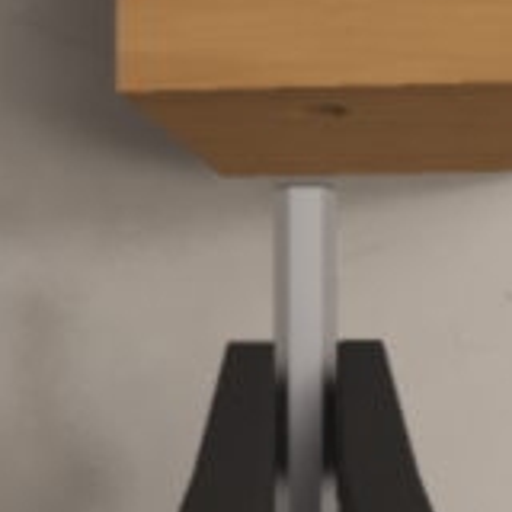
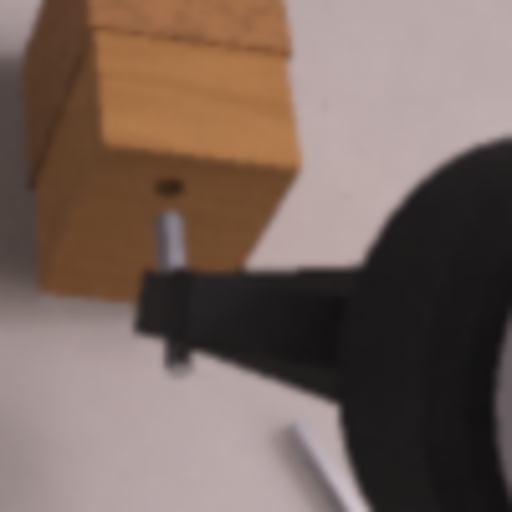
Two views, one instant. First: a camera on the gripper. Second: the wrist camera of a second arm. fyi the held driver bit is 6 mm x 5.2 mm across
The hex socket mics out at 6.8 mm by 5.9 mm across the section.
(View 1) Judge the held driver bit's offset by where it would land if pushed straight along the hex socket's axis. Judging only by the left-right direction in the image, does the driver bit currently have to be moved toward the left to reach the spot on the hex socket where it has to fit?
No
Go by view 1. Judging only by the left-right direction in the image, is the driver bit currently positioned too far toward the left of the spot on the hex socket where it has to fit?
Yes
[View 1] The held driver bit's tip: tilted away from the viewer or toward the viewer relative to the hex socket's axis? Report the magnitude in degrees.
0 degrees
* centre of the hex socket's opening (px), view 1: (314, 111)
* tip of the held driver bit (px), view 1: (304, 186)
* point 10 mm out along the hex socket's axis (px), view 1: (314, 215)
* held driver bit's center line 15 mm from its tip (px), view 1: (305, 343)
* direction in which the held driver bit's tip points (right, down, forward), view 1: [0.00, -1.00, 0.05]
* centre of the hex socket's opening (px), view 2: (168, 189)
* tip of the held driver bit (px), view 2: (167, 218)
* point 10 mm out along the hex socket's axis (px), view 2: (172, 231)
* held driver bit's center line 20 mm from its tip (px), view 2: (174, 306)
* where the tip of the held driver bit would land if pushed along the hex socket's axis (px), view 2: (164, 188)
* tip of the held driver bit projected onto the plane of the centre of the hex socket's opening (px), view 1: (304, 111)
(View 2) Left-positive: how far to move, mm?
-1 mm
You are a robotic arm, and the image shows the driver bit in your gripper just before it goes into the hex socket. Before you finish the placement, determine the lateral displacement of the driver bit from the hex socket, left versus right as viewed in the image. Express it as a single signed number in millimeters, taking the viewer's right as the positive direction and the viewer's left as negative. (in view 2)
-1 mm
